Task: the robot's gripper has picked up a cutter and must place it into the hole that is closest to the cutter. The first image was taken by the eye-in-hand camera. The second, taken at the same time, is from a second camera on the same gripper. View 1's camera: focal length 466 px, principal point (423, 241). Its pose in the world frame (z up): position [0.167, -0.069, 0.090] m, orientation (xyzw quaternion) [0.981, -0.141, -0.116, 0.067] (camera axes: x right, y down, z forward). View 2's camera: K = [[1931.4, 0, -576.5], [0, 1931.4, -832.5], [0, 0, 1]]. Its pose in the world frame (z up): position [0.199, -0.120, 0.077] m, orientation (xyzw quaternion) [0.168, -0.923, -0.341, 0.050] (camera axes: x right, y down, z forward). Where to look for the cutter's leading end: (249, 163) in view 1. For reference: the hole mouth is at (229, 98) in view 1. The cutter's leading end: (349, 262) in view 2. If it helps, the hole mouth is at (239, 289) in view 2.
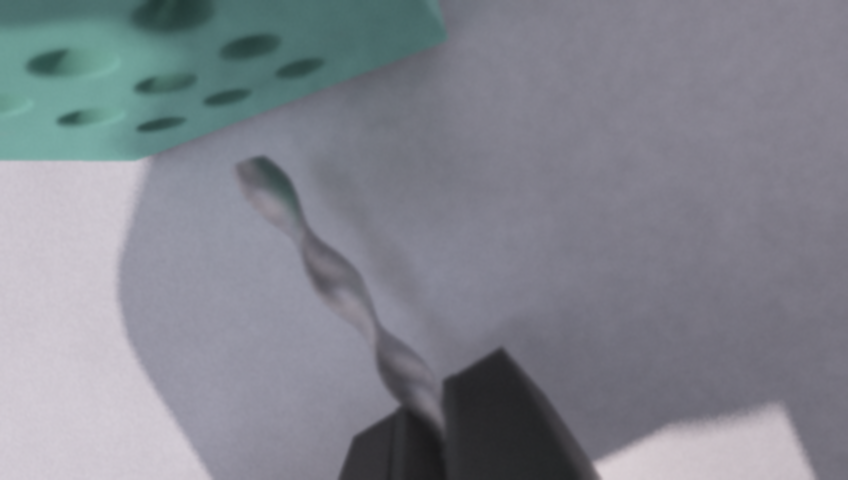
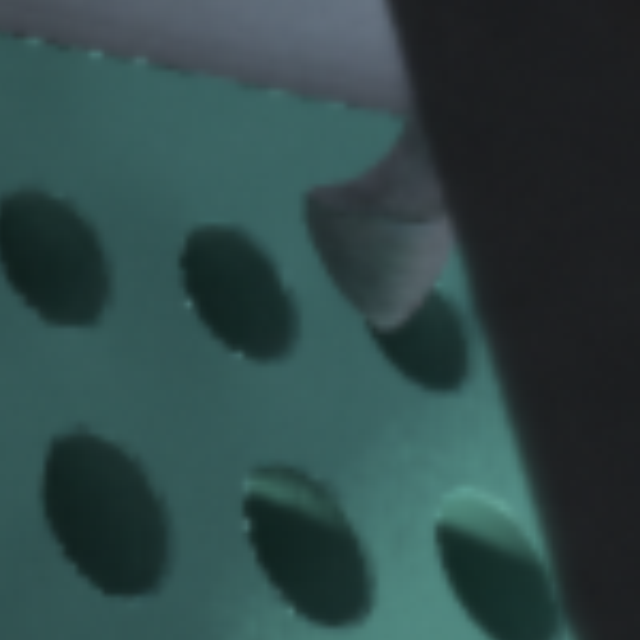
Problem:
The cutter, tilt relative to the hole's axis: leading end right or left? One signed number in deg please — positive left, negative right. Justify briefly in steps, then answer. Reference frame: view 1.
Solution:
Leading end at (249, 163)
30 mm back along its center line: (429, 407)
If it were straight, that would be at (343, 441)
The difference has a component of 87.9 px right
At about 10.02 px/mm, that's 87.9 / 10.02 = 8.8 mm
Its tail end leans asin(8.8 / 30) = 17° that way, so its leading end points left
Answer: 17

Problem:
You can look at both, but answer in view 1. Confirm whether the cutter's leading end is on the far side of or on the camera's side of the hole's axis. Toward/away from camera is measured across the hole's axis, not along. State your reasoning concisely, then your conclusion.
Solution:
View 1: leading end at (249, 163), hole at (229, 98)
View 2: leading end at (349, 262), hole at (239, 289)
Let g be the gap along the axis, d the offset away from view 1's camera, and s the offset to the right in view 1
s ≈ -0.2 mm
In view 1 it looks 6.1 mm out along the axis: 0.96 g + 0.28 d = 6.1
In view 2 it looks 1.0 mm across the axis (down is positive): -0.52 d - 0.85 s = 1.0
Solving: g = 6.8 mm, d = -1.6 mm
Answer: camera's side

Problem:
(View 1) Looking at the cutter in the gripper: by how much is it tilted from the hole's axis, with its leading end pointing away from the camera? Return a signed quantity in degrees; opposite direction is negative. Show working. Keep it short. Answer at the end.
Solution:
If it were straight, the cutter would be seen about 81° from end-on
It's seen about 72° from end-on
Its tail end leans 81 - 72 = 9° towards the camera, so its leading end points away from the camera
Answer: 9
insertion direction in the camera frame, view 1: [-0.29, -0.95, -0.10]
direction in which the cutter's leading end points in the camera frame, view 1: [-0.59, -0.81, -0.02]
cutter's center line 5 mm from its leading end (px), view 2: (395, 202)
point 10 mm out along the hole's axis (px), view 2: (408, 190)
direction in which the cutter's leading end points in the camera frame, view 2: [-0.01, 0.77, 0.64]
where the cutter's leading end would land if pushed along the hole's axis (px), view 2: (235, 326)
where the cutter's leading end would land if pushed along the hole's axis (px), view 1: (226, 94)

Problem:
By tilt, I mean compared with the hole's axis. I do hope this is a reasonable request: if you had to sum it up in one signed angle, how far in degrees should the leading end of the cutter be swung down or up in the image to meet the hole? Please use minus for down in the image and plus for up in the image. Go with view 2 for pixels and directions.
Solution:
+9°

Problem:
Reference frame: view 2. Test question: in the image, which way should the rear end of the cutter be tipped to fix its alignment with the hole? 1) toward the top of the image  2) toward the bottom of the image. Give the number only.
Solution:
2

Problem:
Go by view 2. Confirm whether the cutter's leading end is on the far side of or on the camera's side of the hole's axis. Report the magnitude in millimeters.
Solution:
camera's side, 1.2 mm

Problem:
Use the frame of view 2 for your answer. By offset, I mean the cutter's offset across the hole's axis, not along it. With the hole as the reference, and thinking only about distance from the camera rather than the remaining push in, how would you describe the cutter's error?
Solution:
Closer to the camera than the target
